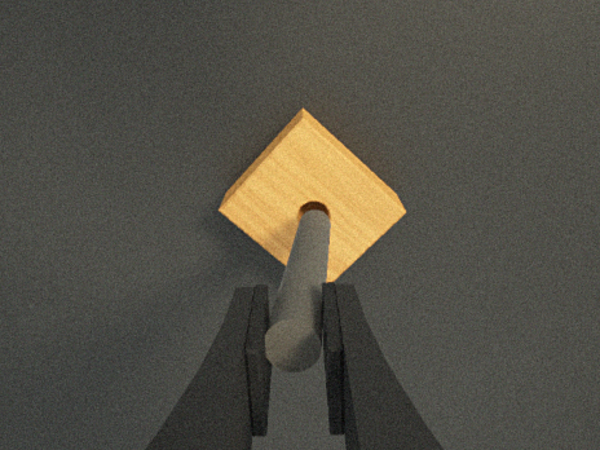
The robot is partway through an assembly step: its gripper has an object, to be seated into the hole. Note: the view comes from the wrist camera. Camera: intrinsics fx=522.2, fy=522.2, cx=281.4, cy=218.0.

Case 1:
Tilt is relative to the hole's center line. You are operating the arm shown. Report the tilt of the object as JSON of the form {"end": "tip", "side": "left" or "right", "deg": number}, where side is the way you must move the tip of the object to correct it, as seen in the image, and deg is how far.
{"end": "tip", "side": "left", "deg": 4}
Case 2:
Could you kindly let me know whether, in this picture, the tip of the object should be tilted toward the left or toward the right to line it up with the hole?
The tip should be tilted toward the left.
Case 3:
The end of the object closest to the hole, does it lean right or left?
It leans right.
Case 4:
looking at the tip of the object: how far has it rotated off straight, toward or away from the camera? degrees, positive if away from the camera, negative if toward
+6°
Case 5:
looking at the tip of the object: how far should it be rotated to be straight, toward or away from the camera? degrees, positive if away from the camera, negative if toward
-6°
